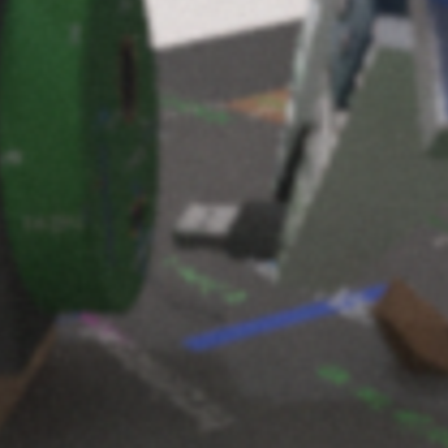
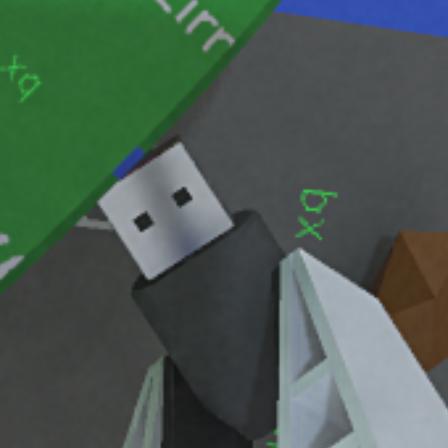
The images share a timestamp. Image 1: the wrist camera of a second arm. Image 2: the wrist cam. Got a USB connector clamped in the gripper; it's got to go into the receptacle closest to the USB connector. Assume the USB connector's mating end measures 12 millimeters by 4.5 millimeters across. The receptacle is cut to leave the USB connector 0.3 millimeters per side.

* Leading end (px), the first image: (182, 226)
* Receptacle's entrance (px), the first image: (137, 215)
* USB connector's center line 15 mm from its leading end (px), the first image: (250, 230)
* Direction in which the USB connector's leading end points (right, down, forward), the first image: [-0.92, -0.11, 0.39]
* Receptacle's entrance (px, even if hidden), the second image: (82, 107)
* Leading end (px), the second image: (136, 163)
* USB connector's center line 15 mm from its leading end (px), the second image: (205, 270)
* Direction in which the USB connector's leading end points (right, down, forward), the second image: [-0.54, -0.84, -0.04]
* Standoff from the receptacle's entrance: 9.4 mm
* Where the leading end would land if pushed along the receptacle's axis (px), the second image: (81, 105)
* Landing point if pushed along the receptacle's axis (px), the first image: (138, 226)
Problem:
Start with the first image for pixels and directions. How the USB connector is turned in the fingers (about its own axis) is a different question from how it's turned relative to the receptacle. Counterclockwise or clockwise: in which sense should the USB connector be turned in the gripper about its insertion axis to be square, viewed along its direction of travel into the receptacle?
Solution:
Counterclockwise
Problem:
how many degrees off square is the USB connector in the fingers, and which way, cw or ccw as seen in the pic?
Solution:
23° cw
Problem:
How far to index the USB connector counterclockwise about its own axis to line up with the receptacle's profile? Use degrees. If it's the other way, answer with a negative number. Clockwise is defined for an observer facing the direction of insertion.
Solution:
-8
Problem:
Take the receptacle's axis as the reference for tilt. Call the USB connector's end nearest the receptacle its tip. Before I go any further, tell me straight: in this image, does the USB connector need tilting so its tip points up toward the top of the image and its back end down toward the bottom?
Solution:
No
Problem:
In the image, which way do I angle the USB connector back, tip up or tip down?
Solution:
Tip down
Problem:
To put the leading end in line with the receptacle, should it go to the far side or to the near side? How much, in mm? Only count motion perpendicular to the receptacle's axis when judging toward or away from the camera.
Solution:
0.9 mm to the near side
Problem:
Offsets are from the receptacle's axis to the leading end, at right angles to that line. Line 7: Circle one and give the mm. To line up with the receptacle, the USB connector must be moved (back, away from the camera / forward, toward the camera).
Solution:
Forward, toward the camera, 0.9 mm
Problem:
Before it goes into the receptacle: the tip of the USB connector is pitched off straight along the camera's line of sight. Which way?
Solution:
Away from the lens
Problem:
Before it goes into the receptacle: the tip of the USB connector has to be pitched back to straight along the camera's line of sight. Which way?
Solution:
Toward the lens
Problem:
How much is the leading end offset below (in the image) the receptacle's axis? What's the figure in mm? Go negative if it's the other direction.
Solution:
2.5
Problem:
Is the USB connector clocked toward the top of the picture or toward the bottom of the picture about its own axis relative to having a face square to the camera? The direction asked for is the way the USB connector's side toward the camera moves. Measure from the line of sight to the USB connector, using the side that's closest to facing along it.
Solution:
Down
